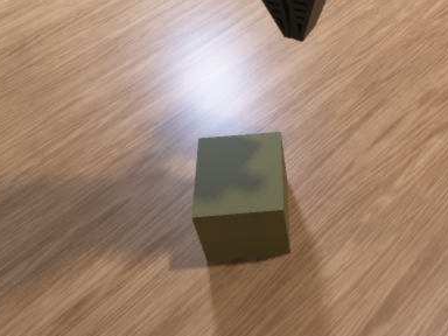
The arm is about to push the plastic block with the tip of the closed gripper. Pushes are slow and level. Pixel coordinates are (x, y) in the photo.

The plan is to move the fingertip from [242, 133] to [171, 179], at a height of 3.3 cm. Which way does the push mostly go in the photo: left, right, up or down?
left

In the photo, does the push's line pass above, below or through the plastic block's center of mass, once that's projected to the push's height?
Above it

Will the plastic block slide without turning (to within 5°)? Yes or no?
No
